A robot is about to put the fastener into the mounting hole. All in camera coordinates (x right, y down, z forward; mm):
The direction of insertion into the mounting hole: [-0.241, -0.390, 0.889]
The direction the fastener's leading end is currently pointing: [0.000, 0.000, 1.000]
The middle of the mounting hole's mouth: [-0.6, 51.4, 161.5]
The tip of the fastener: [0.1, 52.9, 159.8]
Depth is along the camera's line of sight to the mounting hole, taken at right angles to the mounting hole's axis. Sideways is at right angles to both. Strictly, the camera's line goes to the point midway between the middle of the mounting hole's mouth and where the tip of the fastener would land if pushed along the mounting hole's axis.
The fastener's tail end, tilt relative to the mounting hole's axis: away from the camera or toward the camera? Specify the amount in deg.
Toward, 27 degrees

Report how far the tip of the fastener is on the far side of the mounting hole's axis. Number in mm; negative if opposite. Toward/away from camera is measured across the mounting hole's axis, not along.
1

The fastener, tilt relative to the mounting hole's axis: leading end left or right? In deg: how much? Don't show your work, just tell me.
Right, 6 degrees
